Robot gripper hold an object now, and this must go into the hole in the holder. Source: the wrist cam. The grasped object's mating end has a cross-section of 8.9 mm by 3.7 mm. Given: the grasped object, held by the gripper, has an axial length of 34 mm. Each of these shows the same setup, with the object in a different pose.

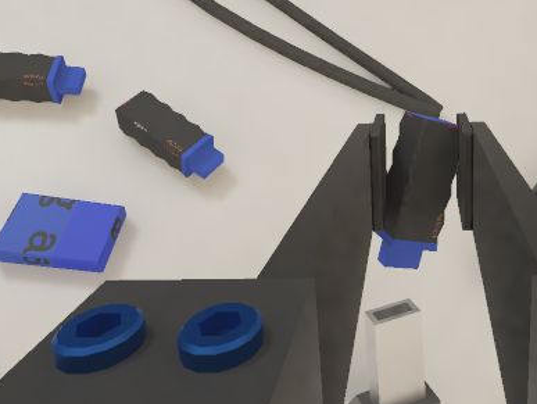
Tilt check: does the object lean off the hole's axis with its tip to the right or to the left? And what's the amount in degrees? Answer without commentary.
18 degrees left
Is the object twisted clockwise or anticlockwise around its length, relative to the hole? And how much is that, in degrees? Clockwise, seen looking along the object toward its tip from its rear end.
0 degrees
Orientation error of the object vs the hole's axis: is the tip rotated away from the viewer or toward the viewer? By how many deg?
6 degrees toward
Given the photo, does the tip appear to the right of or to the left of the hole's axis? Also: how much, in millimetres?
1.8 mm right
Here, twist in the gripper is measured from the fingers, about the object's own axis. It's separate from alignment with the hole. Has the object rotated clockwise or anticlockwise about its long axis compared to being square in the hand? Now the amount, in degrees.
28 degrees anticlockwise
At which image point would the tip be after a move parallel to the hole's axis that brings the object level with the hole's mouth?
x=400, y=321

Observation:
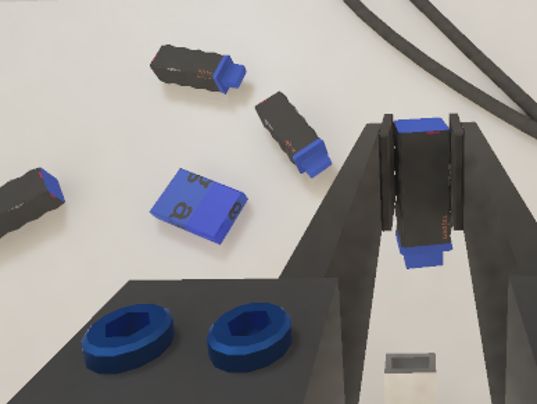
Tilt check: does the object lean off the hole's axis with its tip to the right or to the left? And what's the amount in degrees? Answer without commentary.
0 degrees
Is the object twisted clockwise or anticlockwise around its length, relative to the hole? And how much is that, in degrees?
9 degrees anticlockwise
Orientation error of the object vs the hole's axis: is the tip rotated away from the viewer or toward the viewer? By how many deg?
1 degree away
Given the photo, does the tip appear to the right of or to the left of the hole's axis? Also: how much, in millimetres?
3.5 mm right
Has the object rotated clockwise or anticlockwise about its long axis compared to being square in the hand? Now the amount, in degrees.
9 degrees anticlockwise
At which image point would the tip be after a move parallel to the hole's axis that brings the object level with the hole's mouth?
x=424, y=348

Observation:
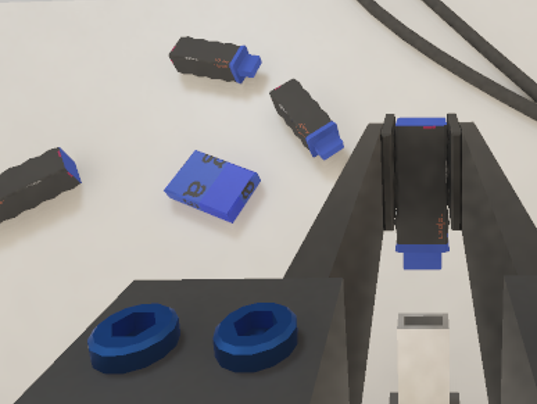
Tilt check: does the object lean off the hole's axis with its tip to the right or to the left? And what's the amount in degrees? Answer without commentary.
0 degrees
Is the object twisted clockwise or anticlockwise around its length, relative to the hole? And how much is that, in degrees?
0 degrees
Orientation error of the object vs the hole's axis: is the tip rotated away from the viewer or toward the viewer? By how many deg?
0 degrees
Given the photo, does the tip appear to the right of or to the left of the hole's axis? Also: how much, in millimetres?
0.1 mm right
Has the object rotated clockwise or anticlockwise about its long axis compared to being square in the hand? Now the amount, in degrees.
1 degree clockwise
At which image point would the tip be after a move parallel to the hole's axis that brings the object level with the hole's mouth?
x=423, y=320
